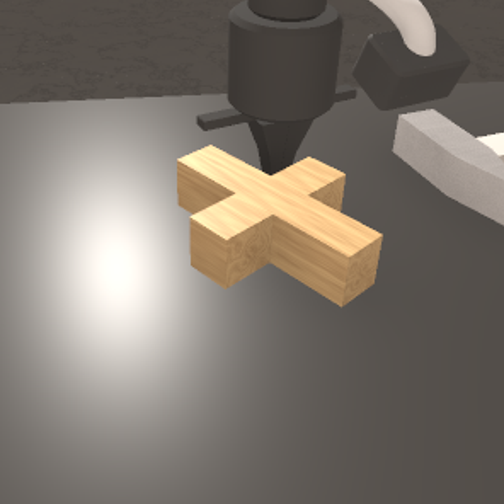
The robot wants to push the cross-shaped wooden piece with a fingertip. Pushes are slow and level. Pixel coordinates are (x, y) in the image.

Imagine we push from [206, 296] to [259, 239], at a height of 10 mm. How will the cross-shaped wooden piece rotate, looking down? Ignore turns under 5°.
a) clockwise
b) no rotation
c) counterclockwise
b
